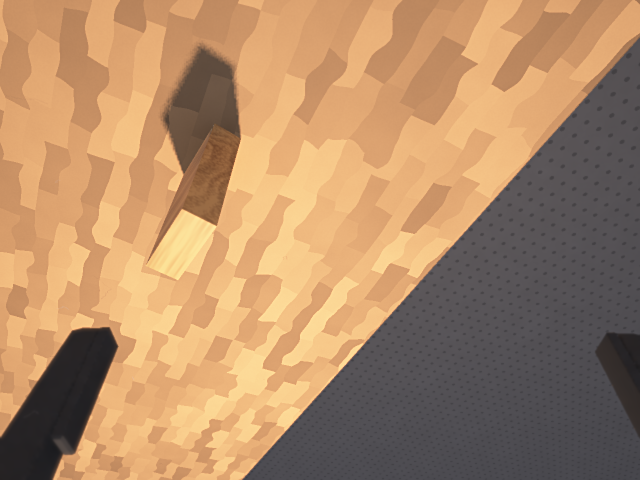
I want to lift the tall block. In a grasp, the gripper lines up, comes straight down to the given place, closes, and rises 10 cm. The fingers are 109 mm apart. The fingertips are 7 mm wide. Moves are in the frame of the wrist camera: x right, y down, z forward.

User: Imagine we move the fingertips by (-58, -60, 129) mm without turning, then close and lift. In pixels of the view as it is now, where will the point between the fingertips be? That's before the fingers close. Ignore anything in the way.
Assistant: (220, 164)

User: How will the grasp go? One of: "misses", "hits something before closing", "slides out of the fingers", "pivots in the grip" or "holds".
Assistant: slides out of the fingers

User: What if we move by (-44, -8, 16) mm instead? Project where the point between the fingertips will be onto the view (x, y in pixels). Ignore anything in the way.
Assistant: (182, 293)

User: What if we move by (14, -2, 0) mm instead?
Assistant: (420, 330)

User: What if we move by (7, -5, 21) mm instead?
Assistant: (376, 302)

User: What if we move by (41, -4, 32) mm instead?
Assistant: (489, 301)
